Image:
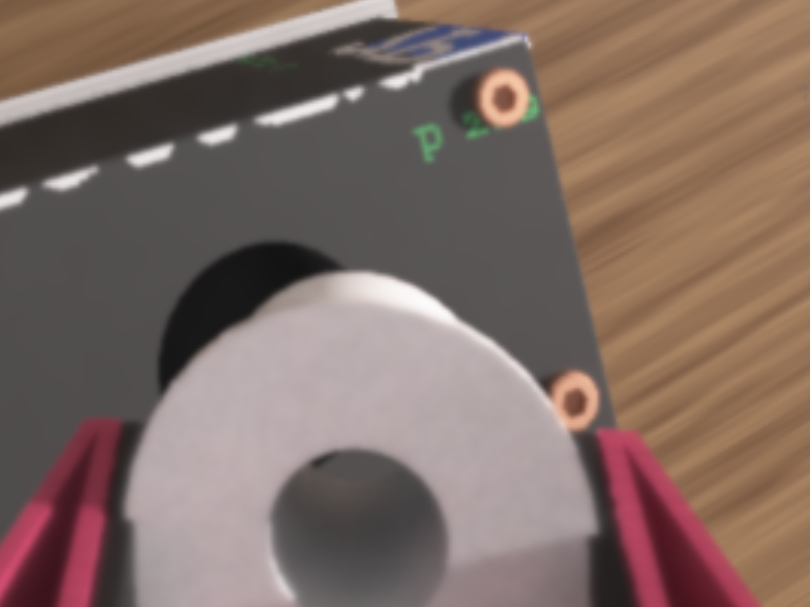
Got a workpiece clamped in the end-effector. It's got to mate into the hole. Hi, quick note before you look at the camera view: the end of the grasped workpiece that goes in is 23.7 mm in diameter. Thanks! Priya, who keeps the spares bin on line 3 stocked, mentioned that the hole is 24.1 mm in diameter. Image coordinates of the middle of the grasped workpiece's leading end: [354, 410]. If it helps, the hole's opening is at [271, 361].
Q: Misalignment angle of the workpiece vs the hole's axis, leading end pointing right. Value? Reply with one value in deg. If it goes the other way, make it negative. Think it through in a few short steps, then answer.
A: Leading end at [354, 410]
30 mm back along its center line: [357, 529]
If it were straight, that would be at [533, 529]
The difference has a component of 159.8 px left
At about 13.07 px/mm, that's 159.8 / 13.07 = 12.2 mm
Its back end leans asin(12.2 / 30) = 24° that way, so its leading end points right
Answer: +24
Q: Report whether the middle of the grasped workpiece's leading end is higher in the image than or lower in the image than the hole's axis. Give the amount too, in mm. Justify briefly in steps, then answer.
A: Leading end at [354, 410], hole at [271, 361]
Gap along the axis ≈ 23.7 mm
Pushed straight in, it lands at [257, 345]
Its miss has a component of 17.1 px up in the image
Scale that way ≈ 10.07 px/mm
Offset = 17.1 / 10.07 = 1.7 mm
Answer: higher, 1.7 mm
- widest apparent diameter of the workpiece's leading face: 281 px
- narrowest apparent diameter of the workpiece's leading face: 267 px
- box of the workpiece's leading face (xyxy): [220, 273, 491, 549]
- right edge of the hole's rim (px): [379, 352]
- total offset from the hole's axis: 2.2 mm
